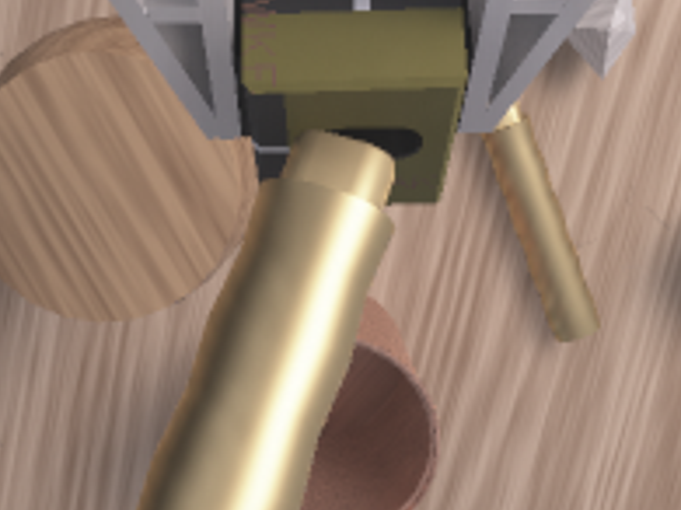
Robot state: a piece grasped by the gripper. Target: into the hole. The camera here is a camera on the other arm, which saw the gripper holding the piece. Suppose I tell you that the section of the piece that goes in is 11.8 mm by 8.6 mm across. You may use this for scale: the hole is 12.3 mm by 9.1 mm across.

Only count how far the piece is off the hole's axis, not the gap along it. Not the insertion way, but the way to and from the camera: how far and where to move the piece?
3.1 mm farther from the camera

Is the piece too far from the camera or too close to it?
Too close to the camera, by 3.1 mm.

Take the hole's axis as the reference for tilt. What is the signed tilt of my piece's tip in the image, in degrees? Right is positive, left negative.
20°

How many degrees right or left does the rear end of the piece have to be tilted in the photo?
20° right.

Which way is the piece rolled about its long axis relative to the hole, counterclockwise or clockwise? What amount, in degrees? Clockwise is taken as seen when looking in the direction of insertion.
Counterclockwise, 4°

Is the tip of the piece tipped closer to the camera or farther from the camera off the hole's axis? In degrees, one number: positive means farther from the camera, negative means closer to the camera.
+2

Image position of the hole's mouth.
[367, 145]

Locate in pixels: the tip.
[346, 153]

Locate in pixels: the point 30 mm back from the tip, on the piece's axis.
[255, 402]

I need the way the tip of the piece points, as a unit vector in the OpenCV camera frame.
[0.33, -0.86, 0.39]

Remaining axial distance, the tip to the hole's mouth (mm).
2.3 mm

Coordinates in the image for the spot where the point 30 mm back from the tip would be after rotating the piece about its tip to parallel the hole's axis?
[357, 419]

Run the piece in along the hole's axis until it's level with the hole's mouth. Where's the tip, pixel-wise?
[345, 134]

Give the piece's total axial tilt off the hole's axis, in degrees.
21°
